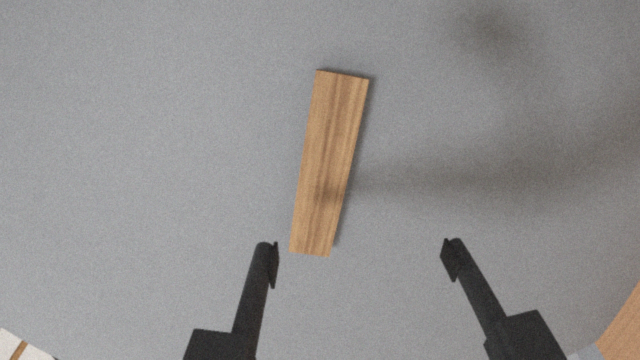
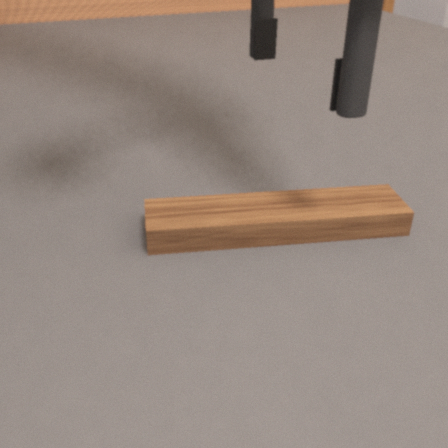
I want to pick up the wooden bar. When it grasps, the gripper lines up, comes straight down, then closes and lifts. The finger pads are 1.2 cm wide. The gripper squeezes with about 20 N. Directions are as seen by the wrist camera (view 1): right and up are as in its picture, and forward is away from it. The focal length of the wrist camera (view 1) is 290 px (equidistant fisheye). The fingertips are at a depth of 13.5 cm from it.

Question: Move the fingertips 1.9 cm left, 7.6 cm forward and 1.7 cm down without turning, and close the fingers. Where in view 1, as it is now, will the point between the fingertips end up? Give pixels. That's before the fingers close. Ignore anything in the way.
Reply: (322, 248)

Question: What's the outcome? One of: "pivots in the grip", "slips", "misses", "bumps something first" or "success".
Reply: success

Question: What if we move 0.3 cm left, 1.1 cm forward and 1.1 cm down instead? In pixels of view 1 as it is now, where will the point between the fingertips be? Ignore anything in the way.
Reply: (354, 266)

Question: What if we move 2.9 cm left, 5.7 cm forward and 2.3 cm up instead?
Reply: (307, 196)

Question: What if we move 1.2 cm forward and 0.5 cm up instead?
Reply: (360, 236)

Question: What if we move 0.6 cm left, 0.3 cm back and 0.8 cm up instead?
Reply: (352, 236)

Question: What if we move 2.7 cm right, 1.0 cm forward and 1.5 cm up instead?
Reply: (412, 216)

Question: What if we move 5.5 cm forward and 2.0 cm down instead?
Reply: (350, 259)

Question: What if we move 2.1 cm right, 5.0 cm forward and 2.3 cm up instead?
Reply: (383, 196)
